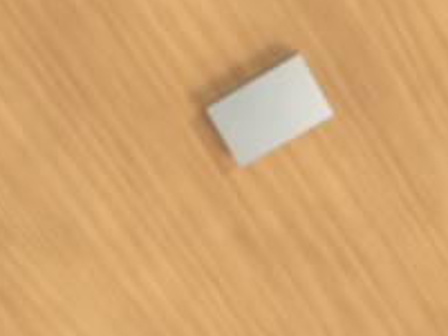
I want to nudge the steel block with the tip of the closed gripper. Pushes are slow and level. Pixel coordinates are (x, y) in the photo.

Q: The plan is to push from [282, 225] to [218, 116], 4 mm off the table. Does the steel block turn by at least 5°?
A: Yes.
